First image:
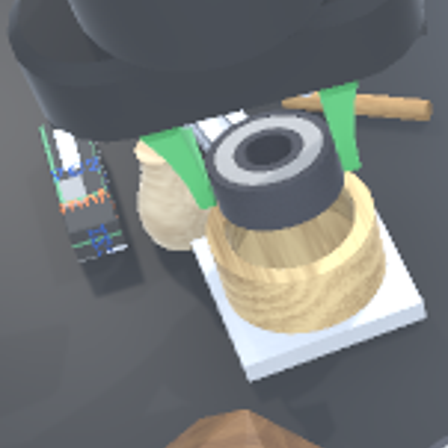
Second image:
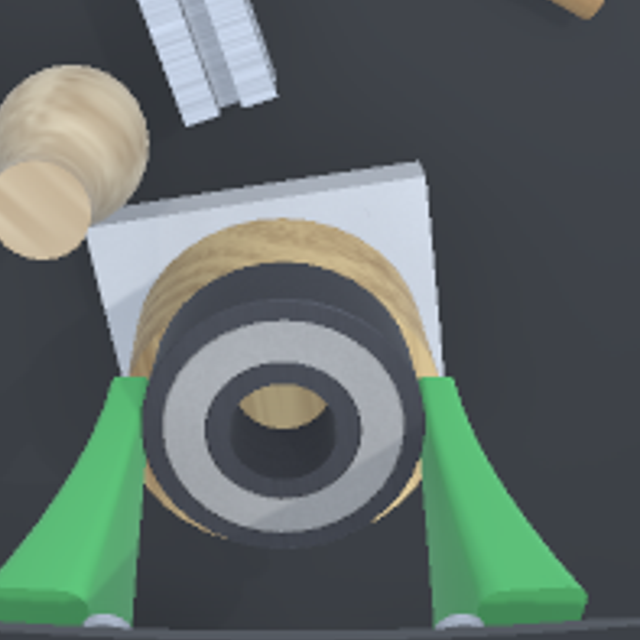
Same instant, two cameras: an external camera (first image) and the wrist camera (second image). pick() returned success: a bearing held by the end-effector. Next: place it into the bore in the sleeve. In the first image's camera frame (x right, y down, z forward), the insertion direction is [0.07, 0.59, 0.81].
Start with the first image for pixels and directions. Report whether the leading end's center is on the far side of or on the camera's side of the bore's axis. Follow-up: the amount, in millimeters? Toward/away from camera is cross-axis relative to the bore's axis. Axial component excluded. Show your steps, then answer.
The first image: leading end at (281, 189), bore at (290, 219)
The second image: leading end at (283, 384), bore at (284, 426)
Let g be the gap along the axis, d the offset away from the first image's camera, and s the offset to the right in the first image
s ≈ 0.1 mm
In the first image it looks 9.8 mm out along the axis: 0.71 g + 0.7 d = 9.8
In the second image it looks -6.3 mm out along the axis: 0.58 g - 0.82 d + 0.01 s = -6.3
Solving: g = 3.7 mm, d = 10.3 mm
=> Far side, 10.3 mm
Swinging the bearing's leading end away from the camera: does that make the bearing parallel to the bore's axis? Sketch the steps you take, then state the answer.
If it were straight, the bearing would be seen about 46° from end-on
It's seen about 54° from end-on
Its back end leans 54 - 46 = 8° away from the camera, so its leading end points towards the camera
=> Yes
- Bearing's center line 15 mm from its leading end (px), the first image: (269, 151)
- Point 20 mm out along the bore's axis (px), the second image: (288, 504)
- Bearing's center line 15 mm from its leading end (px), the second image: (283, 430)
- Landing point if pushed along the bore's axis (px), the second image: (282, 372)
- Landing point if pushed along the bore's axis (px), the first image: (283, 197)
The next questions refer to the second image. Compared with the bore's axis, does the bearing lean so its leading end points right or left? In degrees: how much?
Right, 2°
